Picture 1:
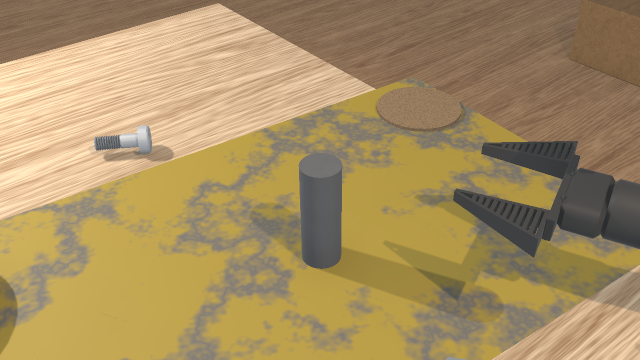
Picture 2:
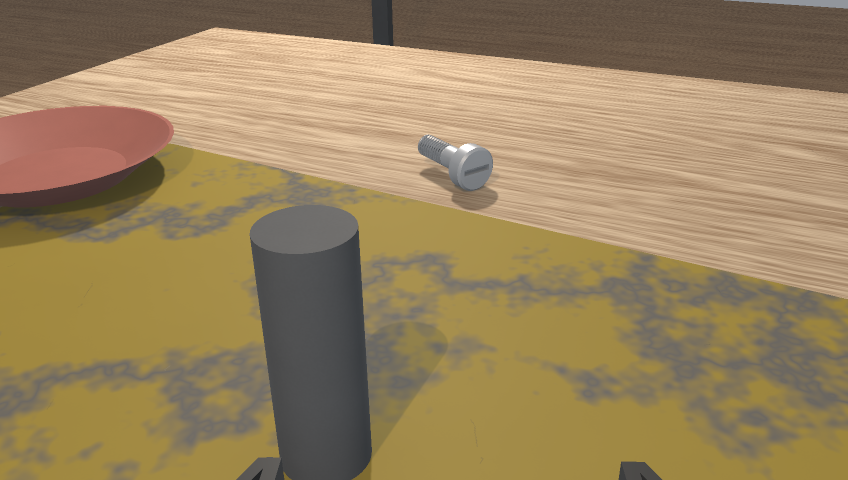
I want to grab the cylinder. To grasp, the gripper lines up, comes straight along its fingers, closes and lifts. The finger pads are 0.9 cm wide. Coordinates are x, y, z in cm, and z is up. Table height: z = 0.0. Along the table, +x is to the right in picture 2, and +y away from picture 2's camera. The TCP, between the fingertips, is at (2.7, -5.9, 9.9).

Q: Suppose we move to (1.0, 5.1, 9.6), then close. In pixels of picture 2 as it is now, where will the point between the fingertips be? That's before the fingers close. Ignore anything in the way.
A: (389, 235)

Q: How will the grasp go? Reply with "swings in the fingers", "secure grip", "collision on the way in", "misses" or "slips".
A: collision on the way in
